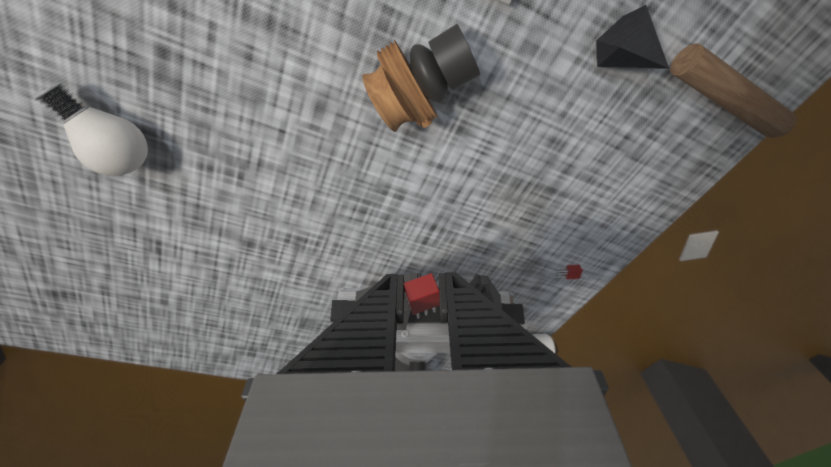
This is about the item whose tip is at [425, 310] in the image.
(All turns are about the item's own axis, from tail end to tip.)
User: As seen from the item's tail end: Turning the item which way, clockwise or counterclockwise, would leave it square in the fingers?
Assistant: clockwise
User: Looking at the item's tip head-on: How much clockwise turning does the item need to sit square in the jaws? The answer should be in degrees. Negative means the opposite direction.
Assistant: -18
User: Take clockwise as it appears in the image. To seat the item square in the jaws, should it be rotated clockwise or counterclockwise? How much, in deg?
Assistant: 18° clockwise
